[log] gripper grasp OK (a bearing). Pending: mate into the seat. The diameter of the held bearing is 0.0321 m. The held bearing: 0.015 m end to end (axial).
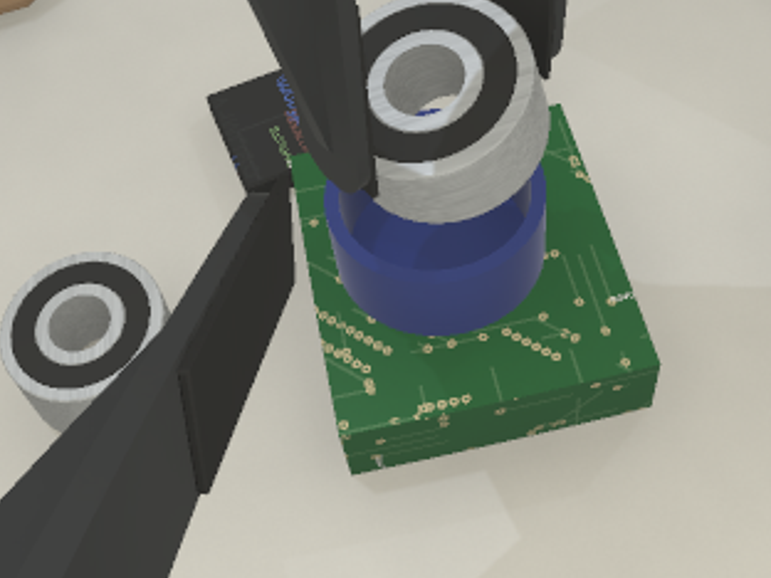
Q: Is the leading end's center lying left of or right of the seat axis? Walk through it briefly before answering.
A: Leading end at (447, 129), seat at (434, 190)
Gap along the axis ≈ 15.9 mm
Pushed straight in, it lands at (452, 193)
Its miss has a component of 17.4 px right
Scale that way ≈ 6.0 px/mm
Offset = 17.4 / 6.0 = 2.9 mm
Final answer: Right
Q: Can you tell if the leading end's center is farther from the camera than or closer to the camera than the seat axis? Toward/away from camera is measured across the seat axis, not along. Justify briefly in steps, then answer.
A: Leading end at (447, 129), seat at (434, 190)
Gap along the axis ≈ 15.9 mm
Pushed straight in, it lands at (452, 193)
Its miss has a component of 4.1 px closer to the camera
Scale that way ≈ 4.67 px/mm
Offset = 4.1 / 4.67 = 0.9 mm
Final answer: Closer
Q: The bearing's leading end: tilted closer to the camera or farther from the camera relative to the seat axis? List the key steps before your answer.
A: Leading end at (447, 129)
10 mm back along its center line: (432, 96)
If it were straight, that would be at (444, 84)
The difference has a component of 9.4 px closer to the camera
At about 4.84 px/mm, that's 9.4 / 4.84 = 1.9 mm
Its back end leans asin(1.9 / 10) = 11° that way, so its leading end points farther from the camera
Final answer: Farther
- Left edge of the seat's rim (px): (338, 199)
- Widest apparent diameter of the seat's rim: 193 px
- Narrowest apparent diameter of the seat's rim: 150 px
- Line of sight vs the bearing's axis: 32°
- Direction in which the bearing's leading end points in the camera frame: [0.18, 0.42, 0.89]
